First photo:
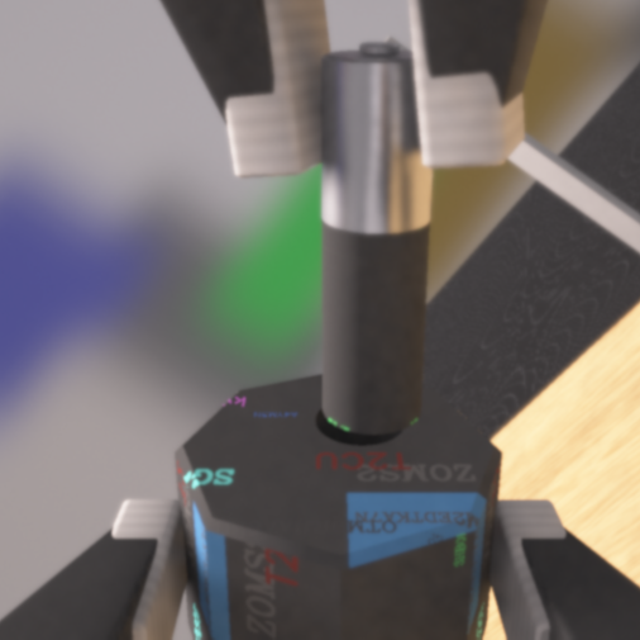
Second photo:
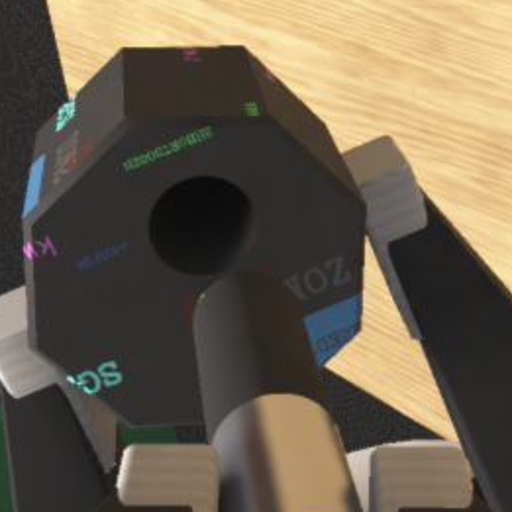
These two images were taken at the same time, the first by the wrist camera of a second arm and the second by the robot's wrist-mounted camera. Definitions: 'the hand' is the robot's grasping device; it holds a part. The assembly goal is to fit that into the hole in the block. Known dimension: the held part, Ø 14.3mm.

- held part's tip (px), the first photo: [371, 409]
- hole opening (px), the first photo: [360, 420]
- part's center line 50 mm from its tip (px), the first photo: [379, 54]
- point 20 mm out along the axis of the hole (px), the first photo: [362, 306]
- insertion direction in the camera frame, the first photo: [0.00, 0.94, 0.34]
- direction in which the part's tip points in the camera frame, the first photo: [0.00, 0.94, 0.34]
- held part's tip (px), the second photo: [246, 319]
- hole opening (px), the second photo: [202, 226]
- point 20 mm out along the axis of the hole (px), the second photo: [214, 296]
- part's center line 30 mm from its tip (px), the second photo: [276, 456]
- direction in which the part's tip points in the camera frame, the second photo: [-0.13, -0.27, 0.95]
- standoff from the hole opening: 8.5 mm
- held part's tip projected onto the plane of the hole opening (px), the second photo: [240, 289]
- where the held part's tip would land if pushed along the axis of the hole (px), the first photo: [370, 459]

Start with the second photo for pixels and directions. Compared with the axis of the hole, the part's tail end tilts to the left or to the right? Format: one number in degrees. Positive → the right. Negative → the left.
0.0

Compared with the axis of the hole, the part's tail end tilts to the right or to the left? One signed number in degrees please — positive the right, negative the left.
0.0

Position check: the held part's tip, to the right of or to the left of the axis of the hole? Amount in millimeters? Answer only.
right, 3.4 mm

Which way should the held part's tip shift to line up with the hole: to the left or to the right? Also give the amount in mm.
left, 3.4 mm

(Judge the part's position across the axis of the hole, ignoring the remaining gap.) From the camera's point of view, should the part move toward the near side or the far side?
Toward the near side.

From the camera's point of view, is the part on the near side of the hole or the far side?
The far side.

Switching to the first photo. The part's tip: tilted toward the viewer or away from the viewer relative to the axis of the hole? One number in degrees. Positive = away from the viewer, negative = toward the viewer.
0.0
